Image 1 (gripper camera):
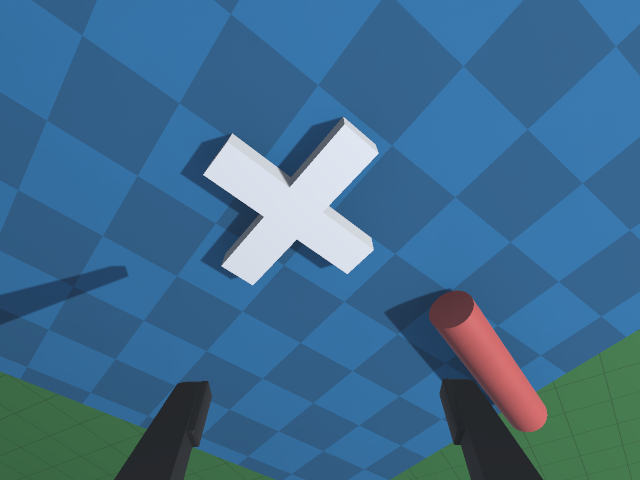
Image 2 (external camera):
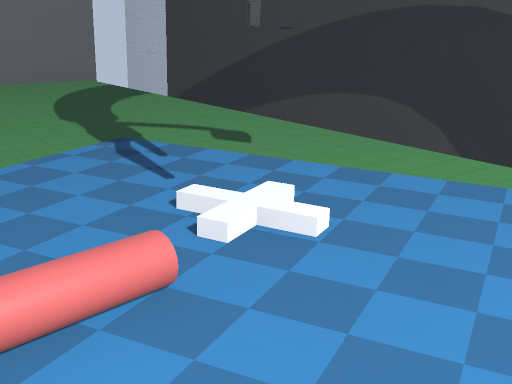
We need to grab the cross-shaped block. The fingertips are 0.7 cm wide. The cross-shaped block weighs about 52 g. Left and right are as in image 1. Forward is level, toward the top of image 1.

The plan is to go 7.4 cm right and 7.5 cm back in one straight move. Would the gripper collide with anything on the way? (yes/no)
no
